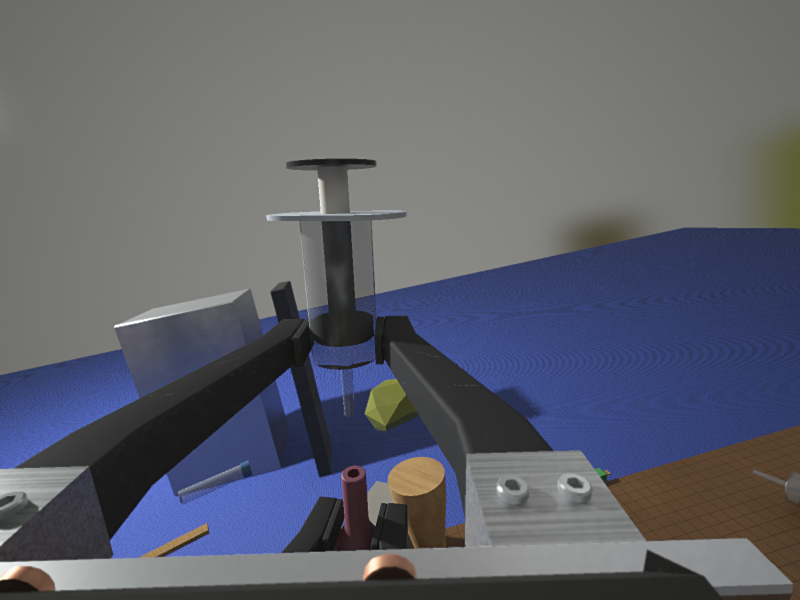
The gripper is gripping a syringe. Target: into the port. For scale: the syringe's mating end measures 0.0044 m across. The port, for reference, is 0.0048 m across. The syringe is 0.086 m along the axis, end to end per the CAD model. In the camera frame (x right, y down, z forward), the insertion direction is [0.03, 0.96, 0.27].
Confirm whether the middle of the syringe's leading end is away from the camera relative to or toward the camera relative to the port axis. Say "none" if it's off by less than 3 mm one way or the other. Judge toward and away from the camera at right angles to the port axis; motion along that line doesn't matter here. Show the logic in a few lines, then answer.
Tip at (349, 414), port at (353, 473)
Gap along the axis ≈ 25.2 mm
Pushed straight in, it lands at (353, 473)
Its miss has a component of 0.0 px away from the camera
Scale that way ≈ 1.81 px/mm
Offset = 0.0 / 1.81 = 0.0 mm
Answer: none

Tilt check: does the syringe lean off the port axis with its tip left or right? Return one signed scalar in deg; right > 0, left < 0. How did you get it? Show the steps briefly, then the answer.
Tip at (349, 414)
50 mm back along its center line: (340, 278)
If it were straight, that would be at (340, 279)
The difference has a component of 0.4 px left
At about 3.09 px/mm, that's 0.4 / 3.09 = 0.1 mm
Its rear end leans asin(0.1 / 50) = 0° that way
Answer: 0

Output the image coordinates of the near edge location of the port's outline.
(353, 477)

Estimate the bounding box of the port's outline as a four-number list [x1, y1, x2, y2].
[347, 468, 360, 477]

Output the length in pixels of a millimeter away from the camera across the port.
1.8

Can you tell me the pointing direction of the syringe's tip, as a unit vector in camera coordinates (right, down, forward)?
[0.03, 0.96, 0.26]

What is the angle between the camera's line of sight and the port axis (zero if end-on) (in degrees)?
51°

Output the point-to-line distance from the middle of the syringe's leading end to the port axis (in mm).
0.0 mm
